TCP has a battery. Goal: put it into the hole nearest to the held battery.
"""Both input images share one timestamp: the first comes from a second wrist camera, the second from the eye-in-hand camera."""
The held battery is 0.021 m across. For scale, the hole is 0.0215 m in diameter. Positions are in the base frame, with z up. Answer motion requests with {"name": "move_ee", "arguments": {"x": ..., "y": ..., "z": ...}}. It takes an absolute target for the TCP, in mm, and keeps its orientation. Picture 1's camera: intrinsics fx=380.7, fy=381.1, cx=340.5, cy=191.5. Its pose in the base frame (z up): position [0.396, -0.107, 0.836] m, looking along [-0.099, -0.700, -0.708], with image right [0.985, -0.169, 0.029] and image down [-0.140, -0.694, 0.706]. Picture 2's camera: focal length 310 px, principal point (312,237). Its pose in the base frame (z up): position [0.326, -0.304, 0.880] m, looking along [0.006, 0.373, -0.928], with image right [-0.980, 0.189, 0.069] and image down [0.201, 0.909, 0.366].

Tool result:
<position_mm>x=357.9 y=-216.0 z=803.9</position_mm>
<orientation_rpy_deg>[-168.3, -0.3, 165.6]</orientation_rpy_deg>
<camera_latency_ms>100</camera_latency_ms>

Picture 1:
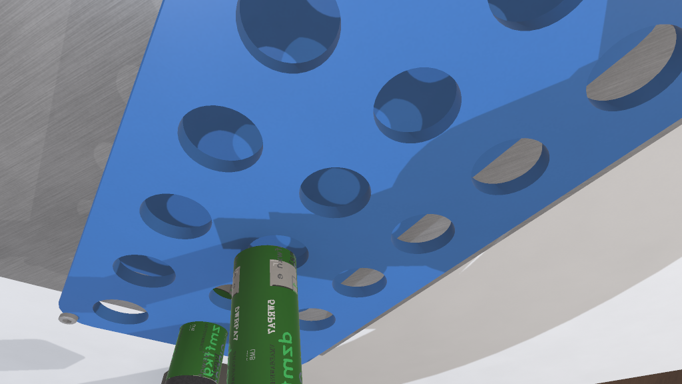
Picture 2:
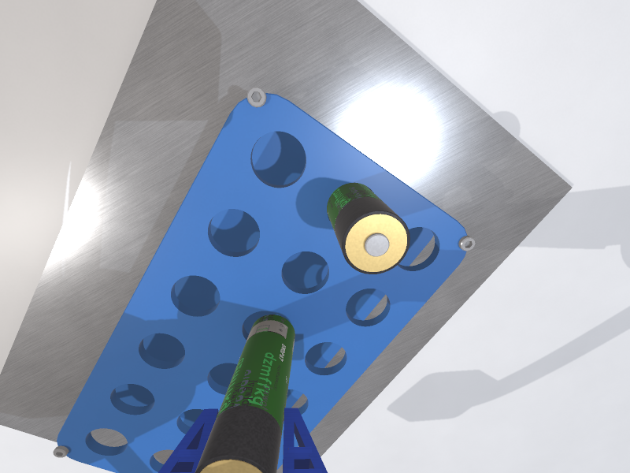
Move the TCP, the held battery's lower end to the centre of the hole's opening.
{"name": "move_ee", "arguments": {"x": 361.8, "y": -217.2, "z": 801.1}}
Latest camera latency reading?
100 ms
